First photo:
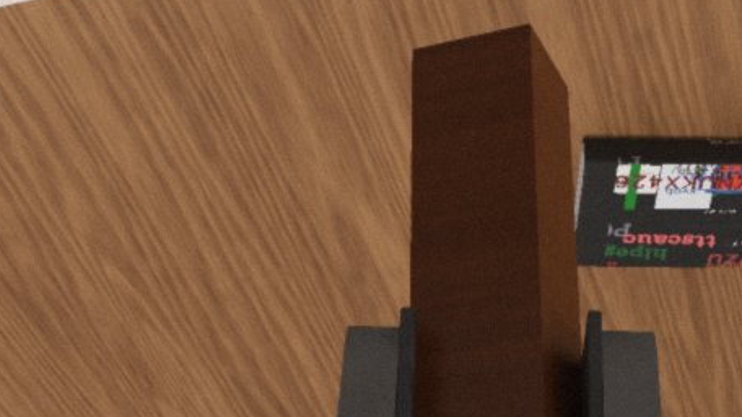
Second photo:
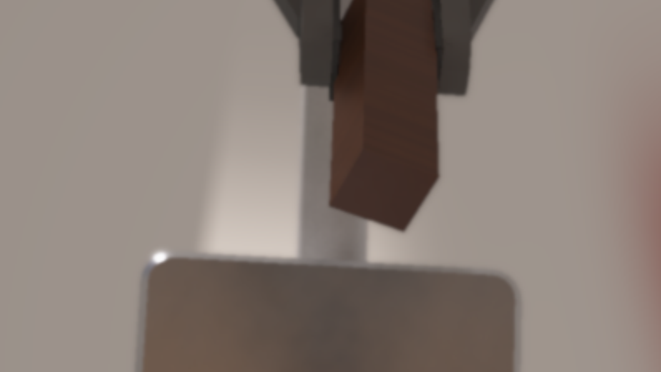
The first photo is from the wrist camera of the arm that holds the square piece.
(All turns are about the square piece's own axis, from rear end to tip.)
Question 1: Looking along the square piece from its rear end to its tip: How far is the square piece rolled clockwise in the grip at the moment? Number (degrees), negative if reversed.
-19.8
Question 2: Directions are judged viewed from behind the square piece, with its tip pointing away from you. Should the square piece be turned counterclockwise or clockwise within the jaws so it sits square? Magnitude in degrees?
clockwise, 19.8 degrees
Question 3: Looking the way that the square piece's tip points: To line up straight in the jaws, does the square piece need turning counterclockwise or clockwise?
clockwise
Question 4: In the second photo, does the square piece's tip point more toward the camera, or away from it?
toward
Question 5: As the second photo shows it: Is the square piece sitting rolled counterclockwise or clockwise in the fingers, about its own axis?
clockwise
